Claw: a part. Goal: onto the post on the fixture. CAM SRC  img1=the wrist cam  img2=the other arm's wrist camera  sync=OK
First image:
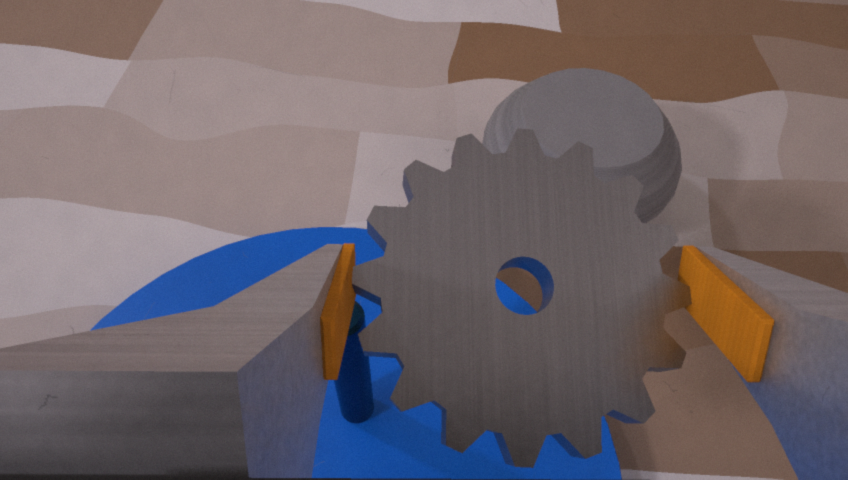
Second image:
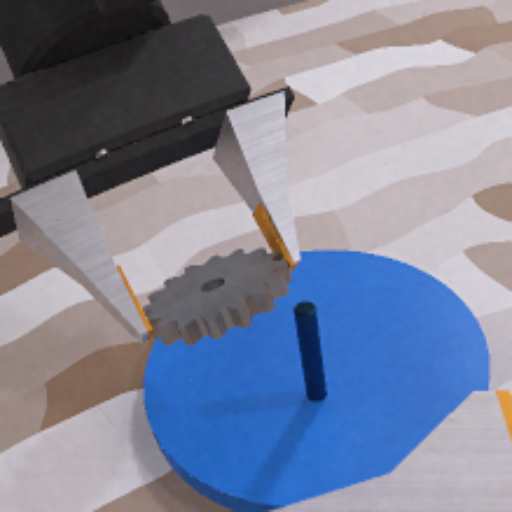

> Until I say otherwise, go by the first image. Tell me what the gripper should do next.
Tilt the part's back end 3.2° left and 19.0° farther from the camera, pivoting on its bottom. Shift the part 31 mm left and 3 mm farther from the camera. Then push it straight on.
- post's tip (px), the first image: [342, 314]
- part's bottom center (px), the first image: [515, 294]
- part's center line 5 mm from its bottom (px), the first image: [521, 288]
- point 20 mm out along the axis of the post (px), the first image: [333, 258]
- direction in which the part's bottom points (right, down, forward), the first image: [-0.07, 0.28, 0.96]
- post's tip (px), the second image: [304, 307]
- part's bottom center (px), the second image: [219, 303]
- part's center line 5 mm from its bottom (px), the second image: [214, 291]
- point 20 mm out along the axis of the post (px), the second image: [299, 267]
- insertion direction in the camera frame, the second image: [0.00, 0.67, 0.75]
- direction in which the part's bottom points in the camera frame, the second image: [0.23, 0.80, 0.55]
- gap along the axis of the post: 17 mm
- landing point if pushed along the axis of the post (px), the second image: [227, 336]
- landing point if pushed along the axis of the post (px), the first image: [502, 338]
